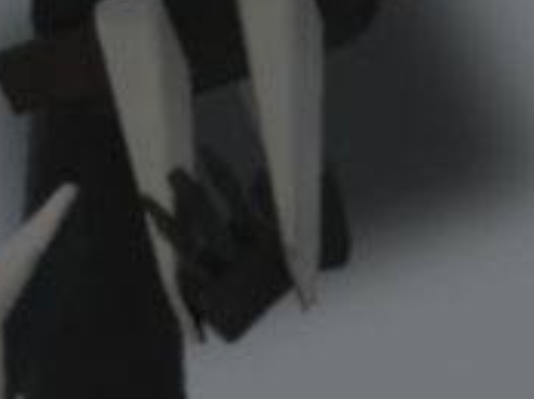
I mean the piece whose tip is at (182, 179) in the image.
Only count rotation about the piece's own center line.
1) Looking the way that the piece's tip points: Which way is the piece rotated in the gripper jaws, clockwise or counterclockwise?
Clockwise

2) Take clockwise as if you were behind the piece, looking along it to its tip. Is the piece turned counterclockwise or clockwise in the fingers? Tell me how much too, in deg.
Clockwise, 31°

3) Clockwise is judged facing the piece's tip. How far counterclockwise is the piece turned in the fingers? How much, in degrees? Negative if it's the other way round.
31

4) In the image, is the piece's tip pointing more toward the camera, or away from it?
Toward

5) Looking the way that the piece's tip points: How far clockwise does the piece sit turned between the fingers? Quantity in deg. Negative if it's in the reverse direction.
31
